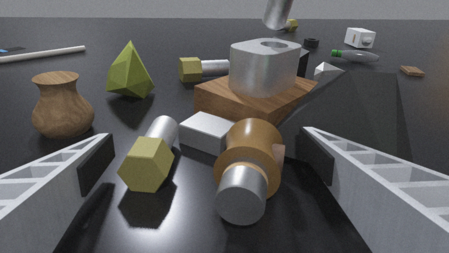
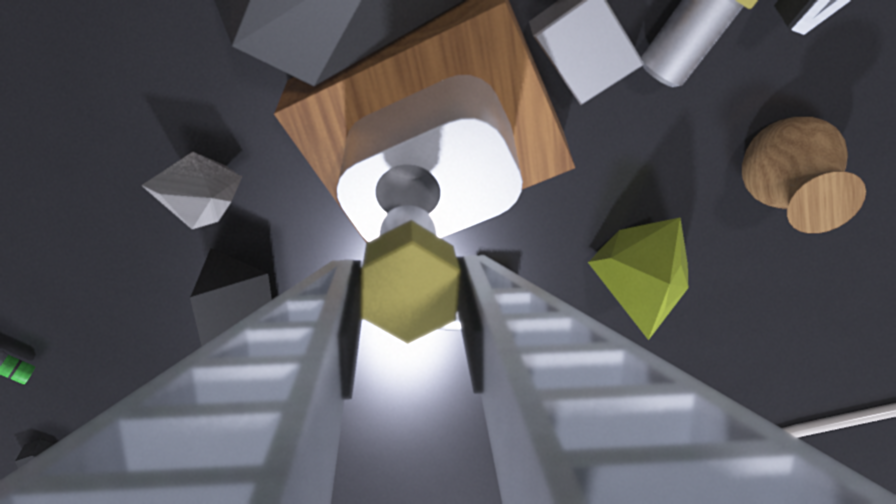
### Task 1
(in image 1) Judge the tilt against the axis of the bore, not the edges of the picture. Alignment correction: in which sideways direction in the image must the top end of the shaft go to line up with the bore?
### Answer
Left

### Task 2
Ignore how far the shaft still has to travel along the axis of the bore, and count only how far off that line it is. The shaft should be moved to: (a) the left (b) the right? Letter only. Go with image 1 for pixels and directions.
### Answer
b

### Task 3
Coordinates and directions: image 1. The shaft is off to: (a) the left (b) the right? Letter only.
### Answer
a

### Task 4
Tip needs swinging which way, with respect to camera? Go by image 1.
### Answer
Toward the camera.

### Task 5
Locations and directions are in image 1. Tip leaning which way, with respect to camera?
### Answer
Away from the camera.

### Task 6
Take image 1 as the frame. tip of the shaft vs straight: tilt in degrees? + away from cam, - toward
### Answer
+19°

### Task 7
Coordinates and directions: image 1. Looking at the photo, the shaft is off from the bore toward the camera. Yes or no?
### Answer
No
